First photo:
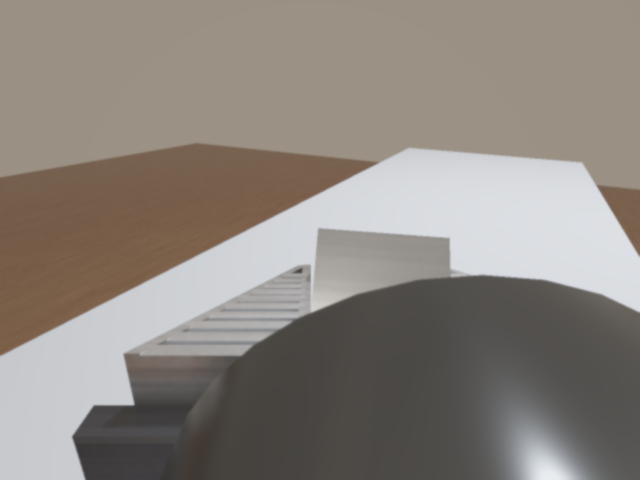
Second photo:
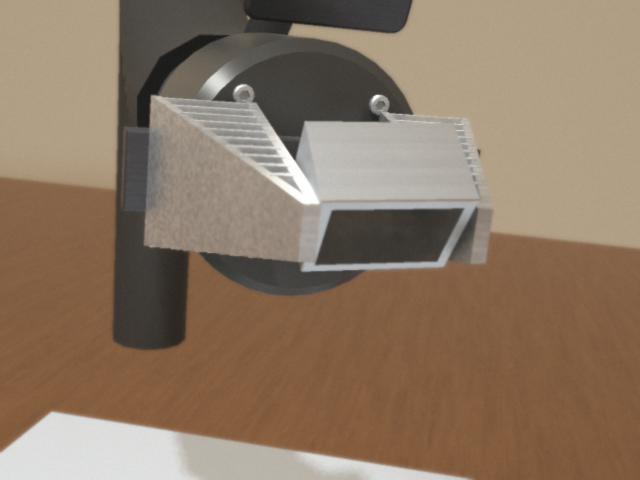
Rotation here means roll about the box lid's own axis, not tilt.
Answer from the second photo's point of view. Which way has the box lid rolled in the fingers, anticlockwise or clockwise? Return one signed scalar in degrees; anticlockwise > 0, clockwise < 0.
5
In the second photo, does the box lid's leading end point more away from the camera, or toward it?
toward
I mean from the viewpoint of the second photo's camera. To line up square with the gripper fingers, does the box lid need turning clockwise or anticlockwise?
clockwise
